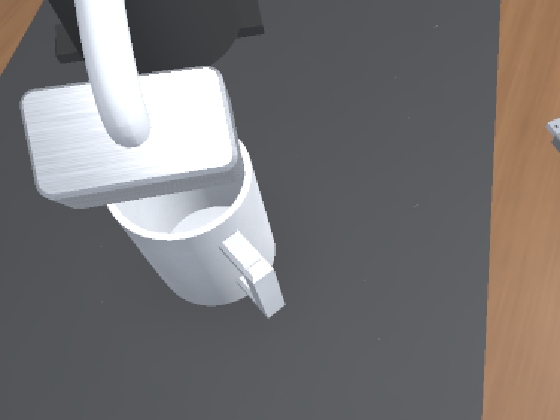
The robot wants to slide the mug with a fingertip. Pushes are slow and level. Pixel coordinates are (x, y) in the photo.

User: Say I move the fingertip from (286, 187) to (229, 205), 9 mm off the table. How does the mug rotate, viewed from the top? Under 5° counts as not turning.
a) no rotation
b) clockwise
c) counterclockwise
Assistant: c
